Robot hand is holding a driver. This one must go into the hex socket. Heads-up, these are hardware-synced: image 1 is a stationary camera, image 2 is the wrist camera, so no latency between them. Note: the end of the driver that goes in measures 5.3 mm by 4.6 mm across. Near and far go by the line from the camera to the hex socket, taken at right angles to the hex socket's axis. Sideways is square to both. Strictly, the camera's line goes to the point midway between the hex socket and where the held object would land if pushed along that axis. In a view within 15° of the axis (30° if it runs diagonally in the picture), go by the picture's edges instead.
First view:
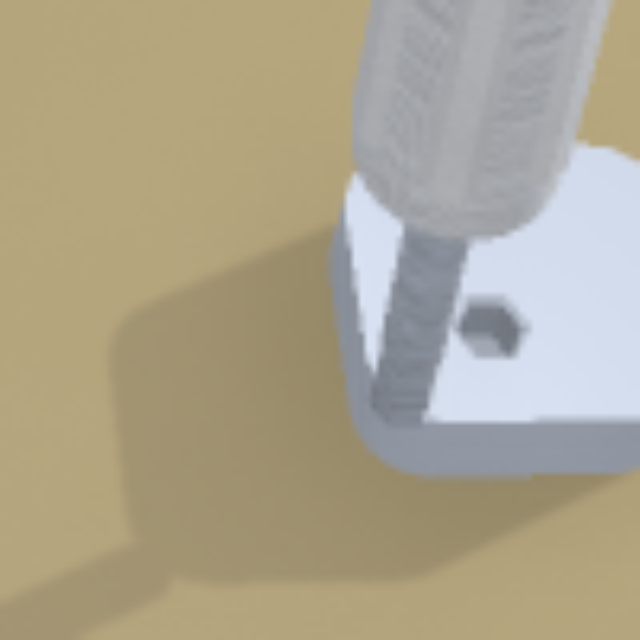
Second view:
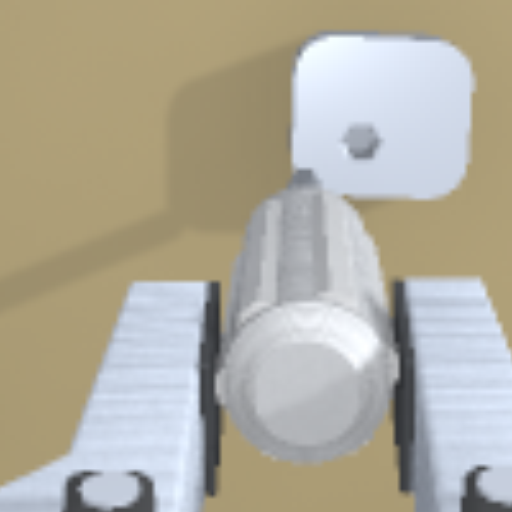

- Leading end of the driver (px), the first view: (399, 402)
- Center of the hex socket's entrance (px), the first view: (490, 326)
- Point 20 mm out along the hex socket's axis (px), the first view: (529, 211)
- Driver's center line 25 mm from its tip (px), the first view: (431, 258)
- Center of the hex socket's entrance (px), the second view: (361, 143)
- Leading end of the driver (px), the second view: (304, 183)
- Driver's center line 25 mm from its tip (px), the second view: (304, 217)
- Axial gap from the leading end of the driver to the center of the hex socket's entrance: 0 mm
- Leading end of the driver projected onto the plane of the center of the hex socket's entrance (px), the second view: (304, 183)
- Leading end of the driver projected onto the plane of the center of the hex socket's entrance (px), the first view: (399, 403)
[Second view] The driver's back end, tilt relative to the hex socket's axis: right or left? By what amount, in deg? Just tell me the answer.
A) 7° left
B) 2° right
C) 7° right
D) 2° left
D
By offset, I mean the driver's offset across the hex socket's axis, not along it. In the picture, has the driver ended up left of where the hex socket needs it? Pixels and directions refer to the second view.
Yes
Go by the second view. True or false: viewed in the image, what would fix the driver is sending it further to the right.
True
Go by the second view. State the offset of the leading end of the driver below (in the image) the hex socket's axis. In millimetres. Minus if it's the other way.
7
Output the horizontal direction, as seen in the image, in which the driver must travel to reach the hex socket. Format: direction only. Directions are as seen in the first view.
right
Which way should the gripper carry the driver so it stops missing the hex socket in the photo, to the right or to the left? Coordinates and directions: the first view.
It should carry it to the right.
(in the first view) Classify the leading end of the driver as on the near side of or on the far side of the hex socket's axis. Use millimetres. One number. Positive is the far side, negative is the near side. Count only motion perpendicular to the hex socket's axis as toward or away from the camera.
-10
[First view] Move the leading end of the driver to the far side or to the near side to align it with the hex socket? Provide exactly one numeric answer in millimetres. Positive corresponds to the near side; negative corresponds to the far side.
-10
